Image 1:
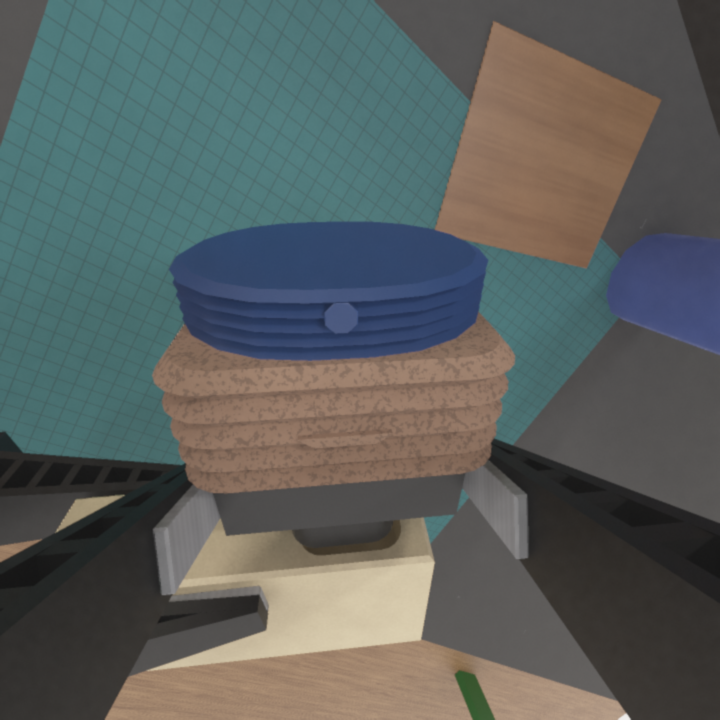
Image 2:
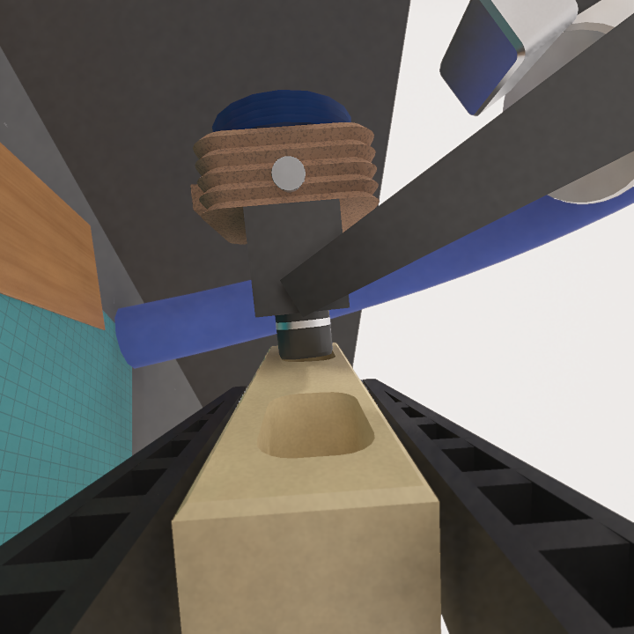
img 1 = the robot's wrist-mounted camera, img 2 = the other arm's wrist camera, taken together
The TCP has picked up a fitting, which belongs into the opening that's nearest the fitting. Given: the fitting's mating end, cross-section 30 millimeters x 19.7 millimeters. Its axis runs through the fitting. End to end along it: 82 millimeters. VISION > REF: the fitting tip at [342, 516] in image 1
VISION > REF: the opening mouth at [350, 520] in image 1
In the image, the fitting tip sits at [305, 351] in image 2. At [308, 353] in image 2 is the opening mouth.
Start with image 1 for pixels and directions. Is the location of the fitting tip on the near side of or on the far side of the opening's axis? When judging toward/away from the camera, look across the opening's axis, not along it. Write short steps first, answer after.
Image 1: tip at [342, 516], opening at [350, 520]
Image 2: tip at [305, 351], opening at [308, 353]
Let g be the gap along the axis, d the offset away from image 1's camera, and s the offset to the right in image 1
s ≈ -2.3 mm
In image 1 it looks 1.3 mm out along the axis: 0.53 g + 0.85 d + 0.01 s = 1.3
In image 2 it looks 0.5 mm out along the axis: 0.98 g - 0.01 d + 0.19 s = 0.5
Solving: g = 1.0 mm, d = 1.0 mm
Answer: far side
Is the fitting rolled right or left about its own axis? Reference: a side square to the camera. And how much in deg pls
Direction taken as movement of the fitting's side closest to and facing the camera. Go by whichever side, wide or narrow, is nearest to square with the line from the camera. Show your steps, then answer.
Across its tip, its midline runs from [295, 520] to [388, 512]
Square to the camera, that would run from [295, 519] to [388, 513]
So it's rolled about 2° right
Answer: 2° right
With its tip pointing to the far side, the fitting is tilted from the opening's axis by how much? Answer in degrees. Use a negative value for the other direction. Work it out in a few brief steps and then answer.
Tip at [342, 516]
50 mm back along its center line: [337, 383]
If it were straight, that would be at [331, 390]
The difference has a component of 6.9 px to the far side
At about 2.68 px/mm, that's 6.9 / 2.68 = 2.6 mm
Its rear end leans asin(2.6 / 50) = 3° that way, so its tip points to the near side
Answer: -3
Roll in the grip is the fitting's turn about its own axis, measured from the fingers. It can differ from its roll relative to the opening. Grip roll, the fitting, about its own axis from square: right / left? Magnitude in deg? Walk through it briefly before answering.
Across its tip, its midline runs from [295, 520] to [388, 512]
Square in the fingers, that would run from [295, 519] to [388, 513]
So it's rolled about 1° right
Answer: 1° right
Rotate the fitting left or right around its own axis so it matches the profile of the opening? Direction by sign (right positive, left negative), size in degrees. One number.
-1
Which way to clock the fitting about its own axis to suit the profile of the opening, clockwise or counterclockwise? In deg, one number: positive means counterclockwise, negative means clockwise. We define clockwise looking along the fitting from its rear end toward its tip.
-1
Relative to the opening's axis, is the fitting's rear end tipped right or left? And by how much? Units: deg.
2° right
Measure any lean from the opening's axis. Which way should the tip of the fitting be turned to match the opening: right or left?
Right
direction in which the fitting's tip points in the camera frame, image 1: [0.00, 0.85, 0.52]
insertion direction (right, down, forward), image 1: [0.02, 0.82, 0.57]
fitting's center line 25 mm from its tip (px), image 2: [299, 287]
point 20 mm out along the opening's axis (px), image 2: [305, 302]
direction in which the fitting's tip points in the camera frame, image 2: [0.10, 0.99, 0.05]
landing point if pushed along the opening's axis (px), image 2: [305, 354]
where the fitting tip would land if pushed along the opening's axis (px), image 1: [342, 518]
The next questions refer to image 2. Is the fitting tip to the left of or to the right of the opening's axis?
left
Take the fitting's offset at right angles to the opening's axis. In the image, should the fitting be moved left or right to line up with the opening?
Right
